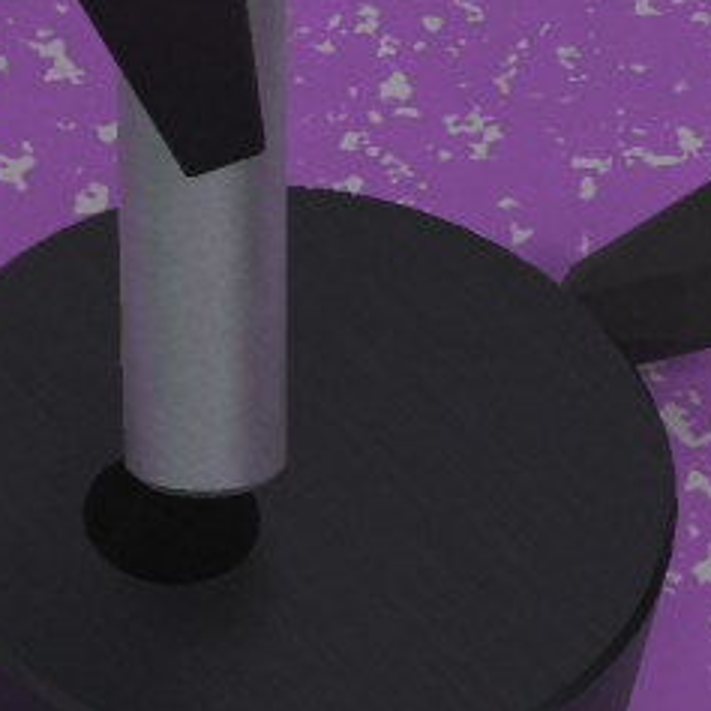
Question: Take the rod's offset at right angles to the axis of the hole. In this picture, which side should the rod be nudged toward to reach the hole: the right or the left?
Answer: It should be nudged toward the left.
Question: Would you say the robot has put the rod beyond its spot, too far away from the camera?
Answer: No
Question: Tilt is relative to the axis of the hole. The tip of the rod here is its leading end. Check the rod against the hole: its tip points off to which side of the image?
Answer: Right
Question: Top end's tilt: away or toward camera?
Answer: away
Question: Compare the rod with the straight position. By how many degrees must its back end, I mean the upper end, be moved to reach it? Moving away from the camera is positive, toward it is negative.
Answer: -26°
